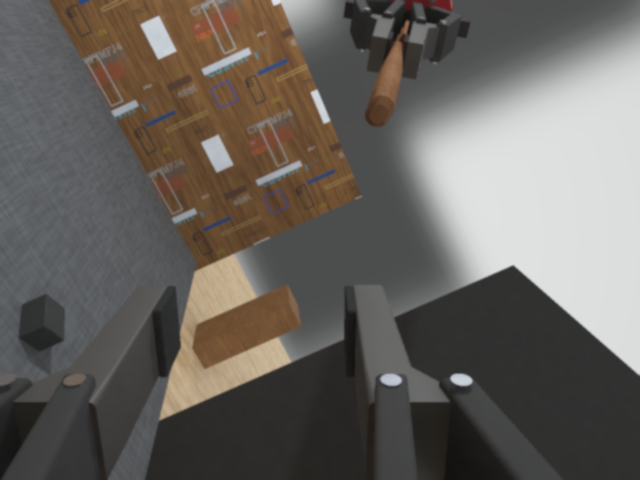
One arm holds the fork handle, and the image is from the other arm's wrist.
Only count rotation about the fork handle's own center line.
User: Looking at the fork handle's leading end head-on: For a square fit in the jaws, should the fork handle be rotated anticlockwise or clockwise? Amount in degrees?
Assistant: Anticlockwise, 19.8 deg
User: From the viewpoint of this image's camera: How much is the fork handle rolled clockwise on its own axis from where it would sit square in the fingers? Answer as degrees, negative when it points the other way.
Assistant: 19.8
